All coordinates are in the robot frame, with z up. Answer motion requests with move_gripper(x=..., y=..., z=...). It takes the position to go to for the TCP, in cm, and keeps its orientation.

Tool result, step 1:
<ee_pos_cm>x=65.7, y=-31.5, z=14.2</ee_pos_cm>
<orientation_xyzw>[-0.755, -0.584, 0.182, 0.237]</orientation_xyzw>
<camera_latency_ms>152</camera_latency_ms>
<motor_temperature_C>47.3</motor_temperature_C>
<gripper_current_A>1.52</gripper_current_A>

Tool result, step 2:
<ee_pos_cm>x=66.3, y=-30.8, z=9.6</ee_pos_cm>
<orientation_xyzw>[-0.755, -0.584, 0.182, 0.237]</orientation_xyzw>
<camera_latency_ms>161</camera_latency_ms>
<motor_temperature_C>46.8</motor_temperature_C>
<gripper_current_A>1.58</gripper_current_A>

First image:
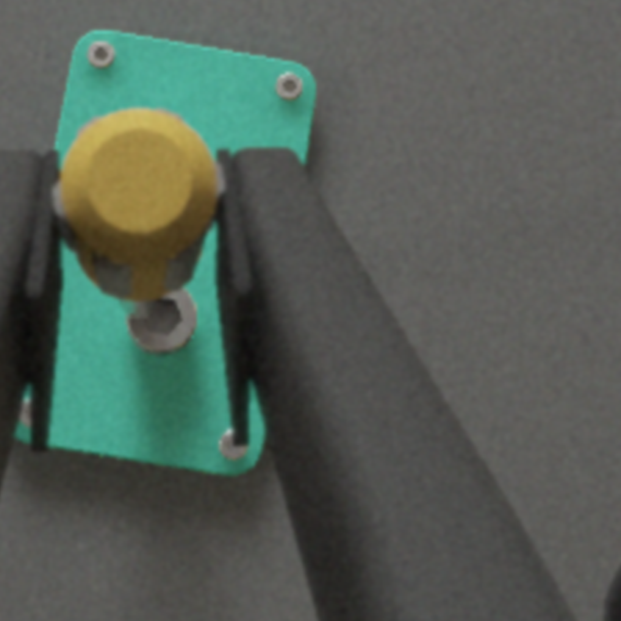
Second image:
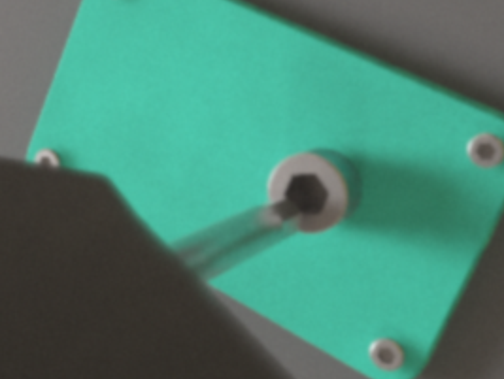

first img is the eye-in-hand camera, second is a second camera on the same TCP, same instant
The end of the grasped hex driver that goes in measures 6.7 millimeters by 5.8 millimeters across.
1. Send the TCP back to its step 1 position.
move_gripper(x=65.7, y=-31.5, z=14.2)

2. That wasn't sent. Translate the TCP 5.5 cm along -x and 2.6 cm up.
move_gripper(x=60.8, y=-30.8, z=12.2)
